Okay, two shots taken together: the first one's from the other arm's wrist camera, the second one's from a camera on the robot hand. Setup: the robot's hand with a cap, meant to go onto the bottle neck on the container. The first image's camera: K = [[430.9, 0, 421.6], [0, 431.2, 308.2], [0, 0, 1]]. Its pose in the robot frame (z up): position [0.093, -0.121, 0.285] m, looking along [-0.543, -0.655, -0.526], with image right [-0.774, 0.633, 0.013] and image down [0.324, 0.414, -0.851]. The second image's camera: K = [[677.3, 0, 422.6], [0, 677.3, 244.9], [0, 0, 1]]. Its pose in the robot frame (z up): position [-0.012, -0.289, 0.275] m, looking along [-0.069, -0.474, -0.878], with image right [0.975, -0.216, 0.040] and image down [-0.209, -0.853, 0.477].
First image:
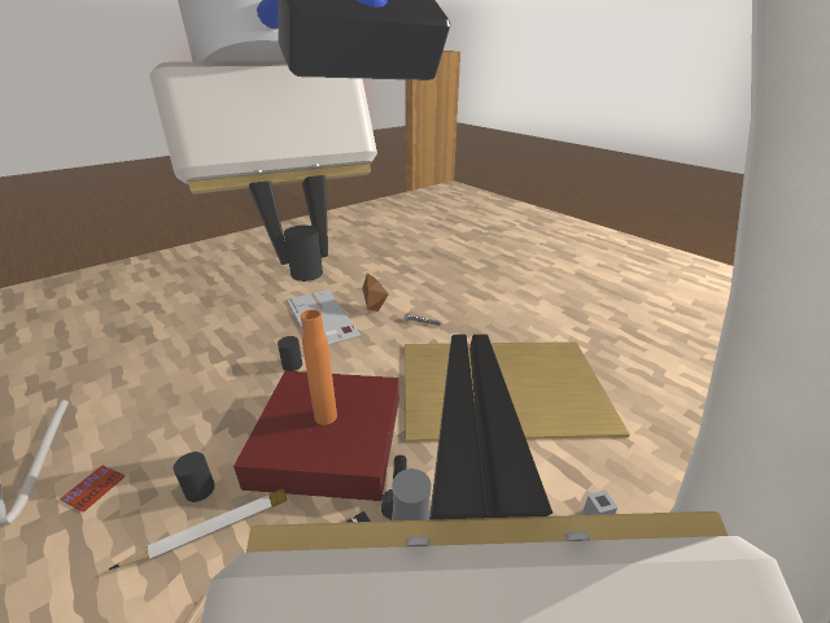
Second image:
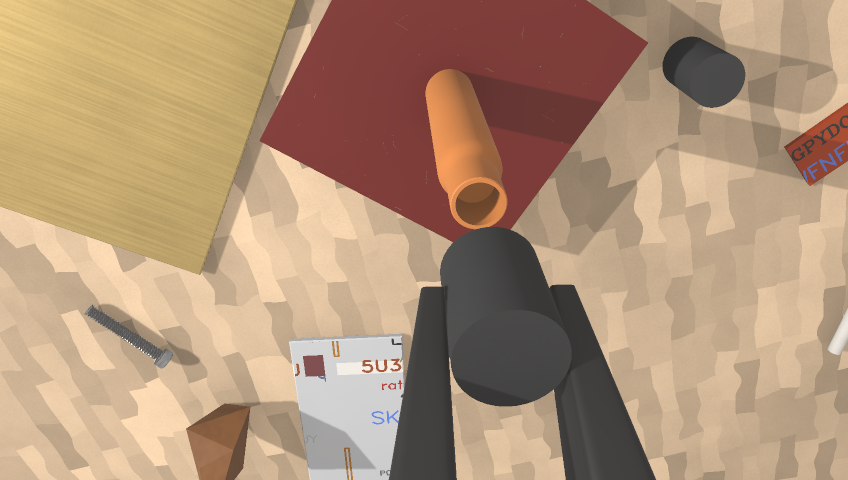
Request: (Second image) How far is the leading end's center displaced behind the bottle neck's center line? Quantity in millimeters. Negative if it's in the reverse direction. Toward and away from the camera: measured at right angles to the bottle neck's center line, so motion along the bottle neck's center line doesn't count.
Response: 0.3

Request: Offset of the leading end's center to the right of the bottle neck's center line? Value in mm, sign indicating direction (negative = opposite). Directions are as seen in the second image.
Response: -1.5

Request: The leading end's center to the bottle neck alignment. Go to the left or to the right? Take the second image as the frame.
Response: Right

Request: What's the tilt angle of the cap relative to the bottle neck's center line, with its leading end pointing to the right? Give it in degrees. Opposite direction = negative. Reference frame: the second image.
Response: 0
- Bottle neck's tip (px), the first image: (311, 314)
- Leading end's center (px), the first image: (307, 274)
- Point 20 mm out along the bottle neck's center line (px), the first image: (307, 289)
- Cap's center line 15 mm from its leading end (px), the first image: (304, 253)
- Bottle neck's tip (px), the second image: (479, 204)
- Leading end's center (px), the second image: (489, 270)
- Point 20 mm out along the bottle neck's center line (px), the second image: (489, 242)
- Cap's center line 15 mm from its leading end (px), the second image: (499, 310)
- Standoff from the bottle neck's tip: 30.4 mm
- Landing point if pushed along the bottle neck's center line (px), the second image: (473, 207)
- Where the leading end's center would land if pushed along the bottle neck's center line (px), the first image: (312, 313)

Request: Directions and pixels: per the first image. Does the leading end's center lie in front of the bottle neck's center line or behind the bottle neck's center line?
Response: Behind
